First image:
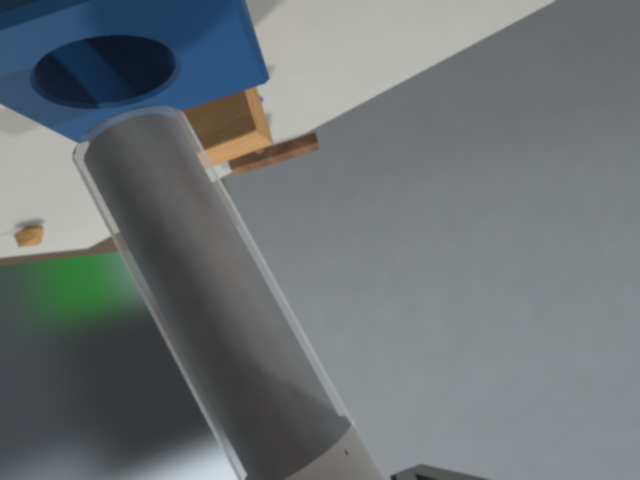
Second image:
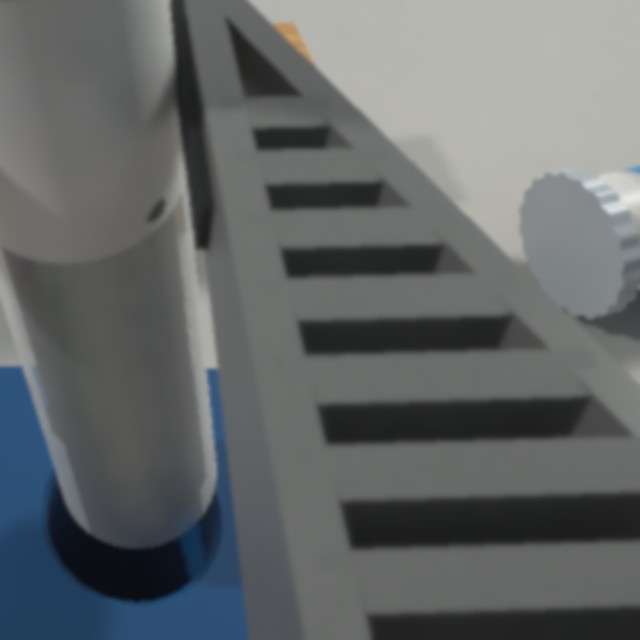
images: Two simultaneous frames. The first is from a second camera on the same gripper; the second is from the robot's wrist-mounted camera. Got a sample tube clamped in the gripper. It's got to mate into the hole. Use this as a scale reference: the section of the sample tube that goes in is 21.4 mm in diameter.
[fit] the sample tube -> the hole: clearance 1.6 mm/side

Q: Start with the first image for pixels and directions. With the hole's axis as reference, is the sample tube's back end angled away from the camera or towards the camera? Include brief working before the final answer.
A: If it were straight, the sample tube would be seen about 68° from end-on
It's seen about 65° from end-on
Its back end leans 68 - 65 = 3° towards the camera, so its tip points away from the camera
So: towards
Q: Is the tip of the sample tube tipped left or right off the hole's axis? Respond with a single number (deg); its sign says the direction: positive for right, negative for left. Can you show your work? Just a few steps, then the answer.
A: Tip at [129, 136]
50 mm back along its center line: [259, 379]
If it were straight, that would be at [205, 402]
The difference has a component of 57.5 px right
At about 5.9 px/mm, that's 57.5 / 5.9 = 9.7 mm
Its back end leans asin(9.7 / 50) = 11° that way, so its tip points left
So: -11
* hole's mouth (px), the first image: [110, 76]
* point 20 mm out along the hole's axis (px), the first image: [139, 177]
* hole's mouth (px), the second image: [132, 513]
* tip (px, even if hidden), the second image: [138, 473]
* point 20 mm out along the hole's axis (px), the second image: [147, 446]
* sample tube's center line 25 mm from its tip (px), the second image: [118, 379]
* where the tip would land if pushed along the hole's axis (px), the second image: [129, 512]
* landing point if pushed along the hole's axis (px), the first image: [112, 76]
